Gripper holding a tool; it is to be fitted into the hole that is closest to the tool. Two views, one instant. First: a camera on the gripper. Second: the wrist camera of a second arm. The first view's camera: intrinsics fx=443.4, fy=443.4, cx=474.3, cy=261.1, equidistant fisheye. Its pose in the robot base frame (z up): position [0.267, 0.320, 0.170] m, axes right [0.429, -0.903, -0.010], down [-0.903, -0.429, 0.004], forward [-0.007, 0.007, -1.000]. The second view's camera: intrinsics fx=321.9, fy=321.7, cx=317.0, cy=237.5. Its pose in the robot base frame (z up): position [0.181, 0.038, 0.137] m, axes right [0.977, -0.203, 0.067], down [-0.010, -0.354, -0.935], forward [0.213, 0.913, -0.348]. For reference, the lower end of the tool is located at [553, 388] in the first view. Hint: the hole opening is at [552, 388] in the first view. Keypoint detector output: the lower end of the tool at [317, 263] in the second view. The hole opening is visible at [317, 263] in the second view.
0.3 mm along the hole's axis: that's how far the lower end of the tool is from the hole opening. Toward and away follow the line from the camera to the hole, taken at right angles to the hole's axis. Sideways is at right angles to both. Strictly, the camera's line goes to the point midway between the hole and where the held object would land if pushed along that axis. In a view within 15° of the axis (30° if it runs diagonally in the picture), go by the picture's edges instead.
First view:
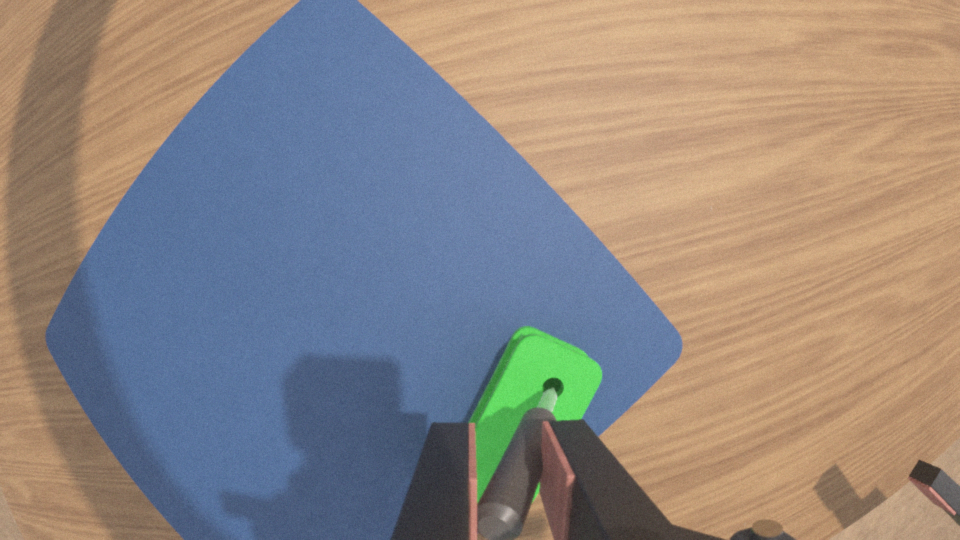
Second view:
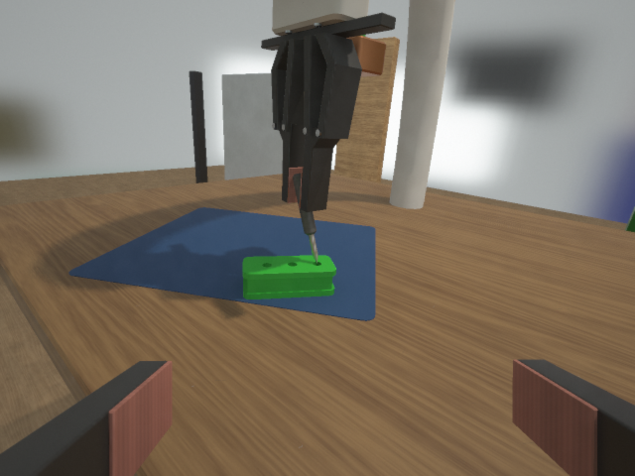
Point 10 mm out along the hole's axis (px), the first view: [557, 396]
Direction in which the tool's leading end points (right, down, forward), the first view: [0.31, -0.11, 0.95]
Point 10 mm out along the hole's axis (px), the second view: [317, 252]
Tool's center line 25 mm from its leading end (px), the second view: [310, 234]
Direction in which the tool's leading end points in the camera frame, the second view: [0.20, 0.96, 0.17]
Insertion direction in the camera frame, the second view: [-0.07, 0.94, 0.35]
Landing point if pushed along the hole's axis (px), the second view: [317, 263]
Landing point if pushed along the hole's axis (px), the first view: [552, 388]
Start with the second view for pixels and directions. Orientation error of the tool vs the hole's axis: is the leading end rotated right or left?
Right
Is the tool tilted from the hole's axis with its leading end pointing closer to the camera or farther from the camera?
Closer
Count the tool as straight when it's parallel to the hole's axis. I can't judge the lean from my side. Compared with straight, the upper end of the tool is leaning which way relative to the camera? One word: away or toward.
away
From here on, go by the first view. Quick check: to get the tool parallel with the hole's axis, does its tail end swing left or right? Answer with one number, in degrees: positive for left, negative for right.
-18
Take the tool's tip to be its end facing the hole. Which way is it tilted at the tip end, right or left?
right
